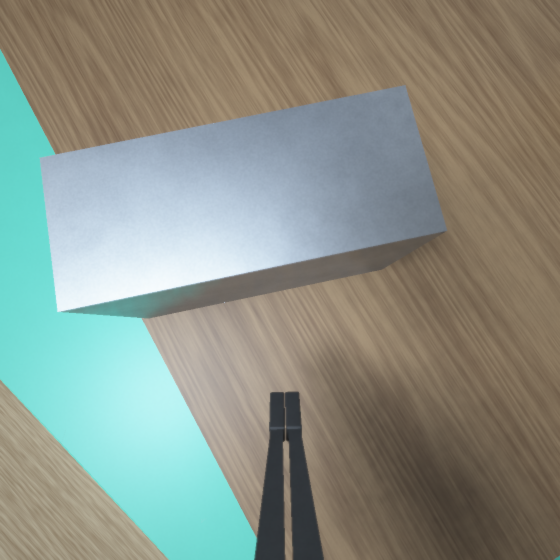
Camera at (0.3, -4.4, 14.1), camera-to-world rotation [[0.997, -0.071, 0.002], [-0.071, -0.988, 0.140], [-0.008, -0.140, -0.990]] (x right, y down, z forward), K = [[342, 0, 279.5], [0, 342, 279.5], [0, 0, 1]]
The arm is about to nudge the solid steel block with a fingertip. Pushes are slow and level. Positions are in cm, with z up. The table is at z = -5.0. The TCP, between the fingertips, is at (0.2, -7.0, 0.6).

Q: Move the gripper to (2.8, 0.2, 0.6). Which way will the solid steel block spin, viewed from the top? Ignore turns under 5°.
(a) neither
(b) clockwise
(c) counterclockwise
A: c

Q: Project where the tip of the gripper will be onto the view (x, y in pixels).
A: (334, 209)

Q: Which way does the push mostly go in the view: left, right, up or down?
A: up

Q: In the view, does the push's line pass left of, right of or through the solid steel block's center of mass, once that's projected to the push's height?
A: Right of it

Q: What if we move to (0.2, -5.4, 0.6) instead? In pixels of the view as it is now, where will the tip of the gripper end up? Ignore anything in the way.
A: (281, 354)

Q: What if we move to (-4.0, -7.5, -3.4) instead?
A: (199, 398)
